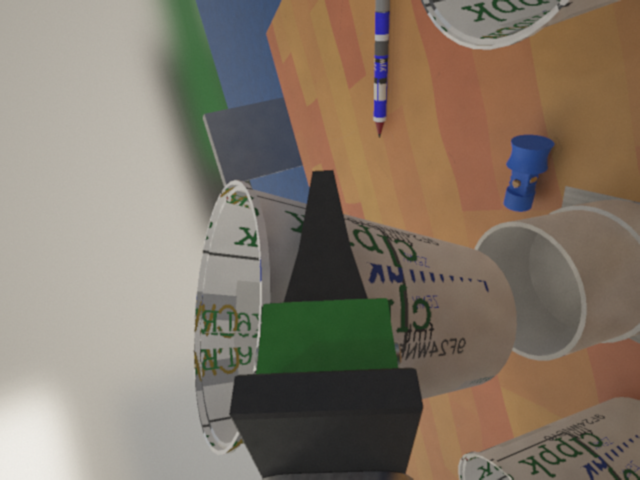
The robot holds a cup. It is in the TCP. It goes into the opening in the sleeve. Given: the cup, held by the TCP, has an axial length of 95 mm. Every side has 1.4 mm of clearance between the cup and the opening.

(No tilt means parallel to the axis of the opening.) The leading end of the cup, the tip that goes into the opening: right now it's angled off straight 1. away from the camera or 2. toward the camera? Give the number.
1
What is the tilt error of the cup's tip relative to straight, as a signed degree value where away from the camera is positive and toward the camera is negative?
+10°
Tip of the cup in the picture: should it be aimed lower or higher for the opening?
higher
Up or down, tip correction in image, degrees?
Up 12°
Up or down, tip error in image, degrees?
Down 12°
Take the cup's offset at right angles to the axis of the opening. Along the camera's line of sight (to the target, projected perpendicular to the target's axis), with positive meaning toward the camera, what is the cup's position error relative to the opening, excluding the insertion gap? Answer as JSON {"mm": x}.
{"mm": 3}
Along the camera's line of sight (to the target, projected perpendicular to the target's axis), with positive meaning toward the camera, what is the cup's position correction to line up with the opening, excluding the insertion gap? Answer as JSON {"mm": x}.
{"mm": -3}
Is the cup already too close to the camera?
Yes
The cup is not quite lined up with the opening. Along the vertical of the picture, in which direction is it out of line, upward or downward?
Downward
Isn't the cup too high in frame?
No
